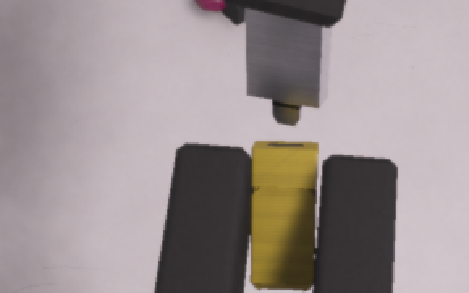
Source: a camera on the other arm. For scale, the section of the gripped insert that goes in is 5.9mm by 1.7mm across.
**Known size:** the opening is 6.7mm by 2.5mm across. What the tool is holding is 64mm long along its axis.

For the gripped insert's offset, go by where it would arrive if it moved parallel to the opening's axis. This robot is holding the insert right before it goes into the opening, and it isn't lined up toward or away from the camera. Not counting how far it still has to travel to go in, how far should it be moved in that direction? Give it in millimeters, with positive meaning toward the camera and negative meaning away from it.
+9.3 mm

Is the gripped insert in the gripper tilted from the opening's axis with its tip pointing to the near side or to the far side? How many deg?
20° to the far side

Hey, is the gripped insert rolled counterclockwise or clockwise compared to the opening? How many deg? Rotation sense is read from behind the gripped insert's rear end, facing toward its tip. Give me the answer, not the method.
18° clockwise

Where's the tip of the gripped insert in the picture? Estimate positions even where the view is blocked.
(286, 123)

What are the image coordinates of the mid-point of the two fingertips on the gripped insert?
(284, 18)

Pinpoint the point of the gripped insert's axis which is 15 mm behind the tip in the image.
(288, 53)

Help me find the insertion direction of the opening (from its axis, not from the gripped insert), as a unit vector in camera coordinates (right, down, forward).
[-0.03, 0.98, 0.20]

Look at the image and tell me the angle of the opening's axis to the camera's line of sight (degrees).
79

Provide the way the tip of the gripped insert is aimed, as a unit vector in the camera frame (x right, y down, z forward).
[-0.03, 0.85, 0.52]

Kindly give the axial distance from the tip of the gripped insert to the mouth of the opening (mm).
2.6

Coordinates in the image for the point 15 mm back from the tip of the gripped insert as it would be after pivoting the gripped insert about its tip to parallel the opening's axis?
(288, 47)

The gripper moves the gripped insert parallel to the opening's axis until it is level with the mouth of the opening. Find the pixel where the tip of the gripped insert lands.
(286, 136)

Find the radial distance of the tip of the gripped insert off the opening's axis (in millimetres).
9.3

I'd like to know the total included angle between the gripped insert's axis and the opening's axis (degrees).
20
